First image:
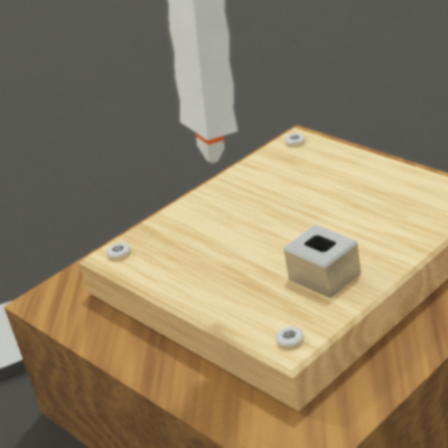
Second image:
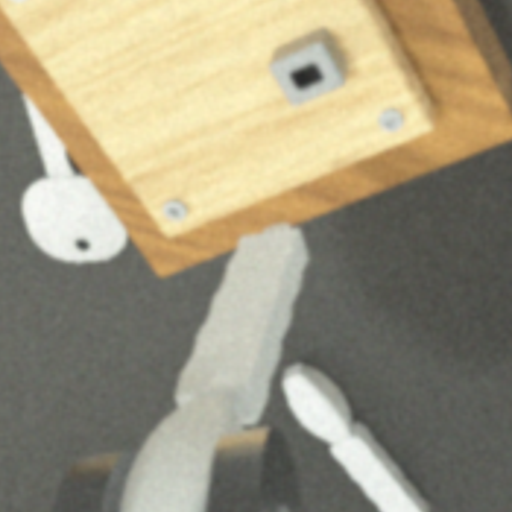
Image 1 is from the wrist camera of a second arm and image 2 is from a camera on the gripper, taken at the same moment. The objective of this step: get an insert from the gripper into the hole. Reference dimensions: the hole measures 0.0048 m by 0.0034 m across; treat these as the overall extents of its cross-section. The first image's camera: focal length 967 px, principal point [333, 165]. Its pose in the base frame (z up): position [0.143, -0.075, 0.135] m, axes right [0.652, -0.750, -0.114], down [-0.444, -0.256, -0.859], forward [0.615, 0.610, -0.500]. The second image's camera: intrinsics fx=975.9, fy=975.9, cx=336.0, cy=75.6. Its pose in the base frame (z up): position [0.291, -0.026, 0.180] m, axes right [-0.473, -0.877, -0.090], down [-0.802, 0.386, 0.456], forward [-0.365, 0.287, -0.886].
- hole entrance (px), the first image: [320, 243]
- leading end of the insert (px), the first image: [212, 160]
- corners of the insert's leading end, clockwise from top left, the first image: [205, 159], [212, 157], [218, 161], [211, 163]
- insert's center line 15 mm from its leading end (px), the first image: [202, 69]
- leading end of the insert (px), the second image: [281, 227]
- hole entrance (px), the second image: [306, 76]
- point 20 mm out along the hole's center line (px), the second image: [289, 141]
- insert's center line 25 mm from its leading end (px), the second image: [244, 329]
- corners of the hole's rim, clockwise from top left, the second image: [288, 74], [314, 62], [324, 79], [298, 90]
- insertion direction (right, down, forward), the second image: [0.09, -0.46, 0.89]
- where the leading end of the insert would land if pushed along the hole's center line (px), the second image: [298, 155]
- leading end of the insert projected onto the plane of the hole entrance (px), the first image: [233, 264]

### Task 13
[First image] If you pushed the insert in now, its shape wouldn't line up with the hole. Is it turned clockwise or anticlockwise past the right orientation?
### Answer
It's turned clockwise past it.

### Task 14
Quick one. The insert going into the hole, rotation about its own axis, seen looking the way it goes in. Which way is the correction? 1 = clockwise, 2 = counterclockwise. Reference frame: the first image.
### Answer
2

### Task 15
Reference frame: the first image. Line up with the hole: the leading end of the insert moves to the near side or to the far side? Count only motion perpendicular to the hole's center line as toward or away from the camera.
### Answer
far side

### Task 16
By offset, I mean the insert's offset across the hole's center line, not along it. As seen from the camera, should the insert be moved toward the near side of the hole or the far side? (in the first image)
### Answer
far

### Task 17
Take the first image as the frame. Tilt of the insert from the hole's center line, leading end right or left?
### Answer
left

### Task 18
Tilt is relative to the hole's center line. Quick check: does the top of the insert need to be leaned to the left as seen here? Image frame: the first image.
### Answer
Yes.

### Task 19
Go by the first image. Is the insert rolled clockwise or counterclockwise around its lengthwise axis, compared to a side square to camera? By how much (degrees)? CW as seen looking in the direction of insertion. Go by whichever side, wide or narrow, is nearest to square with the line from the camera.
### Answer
26° counterclockwise

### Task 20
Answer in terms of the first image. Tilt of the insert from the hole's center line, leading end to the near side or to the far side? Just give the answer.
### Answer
near side

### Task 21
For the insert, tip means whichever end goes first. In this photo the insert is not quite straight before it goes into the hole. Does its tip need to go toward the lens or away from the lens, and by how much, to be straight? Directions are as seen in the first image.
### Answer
Away from the lens, 4°
